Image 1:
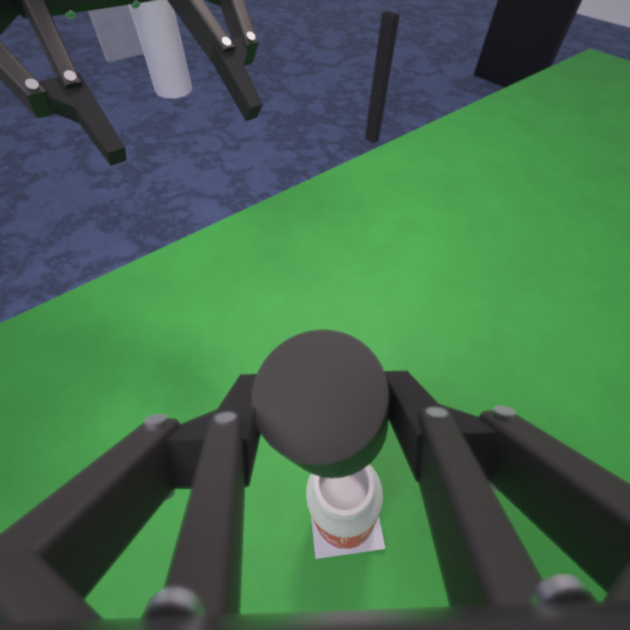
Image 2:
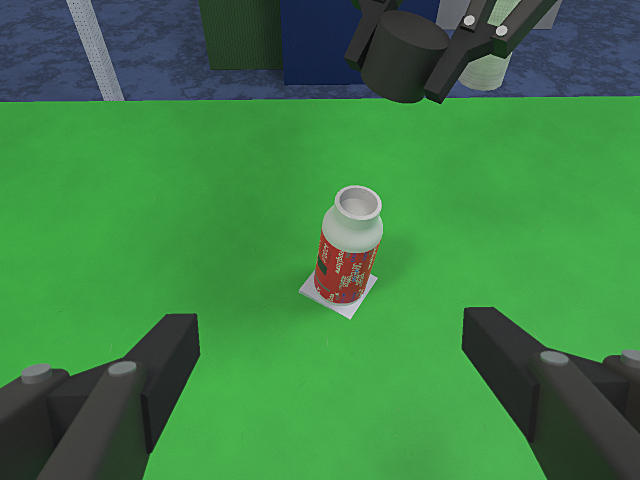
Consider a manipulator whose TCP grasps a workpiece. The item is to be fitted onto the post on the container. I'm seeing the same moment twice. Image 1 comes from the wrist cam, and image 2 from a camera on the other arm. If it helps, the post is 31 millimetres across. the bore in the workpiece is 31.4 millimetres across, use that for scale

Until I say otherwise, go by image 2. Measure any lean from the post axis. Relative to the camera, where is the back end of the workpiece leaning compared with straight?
Away from the camera
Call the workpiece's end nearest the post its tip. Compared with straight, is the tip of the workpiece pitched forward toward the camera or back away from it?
The tip is pitched forward toward the camera.
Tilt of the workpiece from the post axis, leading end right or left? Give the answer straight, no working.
Left
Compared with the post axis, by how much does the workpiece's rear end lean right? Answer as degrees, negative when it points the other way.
8
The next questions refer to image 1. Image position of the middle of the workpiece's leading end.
[332, 419]
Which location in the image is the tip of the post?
[343, 482]
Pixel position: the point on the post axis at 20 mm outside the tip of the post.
[343, 471]
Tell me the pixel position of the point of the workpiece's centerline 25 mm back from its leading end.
[320, 394]
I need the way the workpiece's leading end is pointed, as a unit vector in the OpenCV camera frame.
[0.17, 0.49, 0.86]
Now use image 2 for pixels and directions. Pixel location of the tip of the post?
[358, 201]
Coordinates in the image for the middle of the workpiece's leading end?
[392, 83]
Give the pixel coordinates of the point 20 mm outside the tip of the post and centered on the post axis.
[363, 179]
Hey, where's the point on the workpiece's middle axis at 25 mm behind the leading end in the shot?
[412, 35]
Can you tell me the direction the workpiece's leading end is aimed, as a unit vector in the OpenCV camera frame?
[-0.25, 0.63, 0.74]
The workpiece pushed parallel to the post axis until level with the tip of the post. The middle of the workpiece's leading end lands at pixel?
[363, 203]
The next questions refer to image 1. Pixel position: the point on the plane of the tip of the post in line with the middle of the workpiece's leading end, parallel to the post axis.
[337, 484]
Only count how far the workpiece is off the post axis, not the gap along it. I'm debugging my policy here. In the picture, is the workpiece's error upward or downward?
Downward
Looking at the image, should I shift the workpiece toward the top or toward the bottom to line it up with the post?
Shift it toward the top of the image.
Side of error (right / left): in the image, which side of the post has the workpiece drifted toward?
Left
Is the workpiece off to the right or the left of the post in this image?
The left
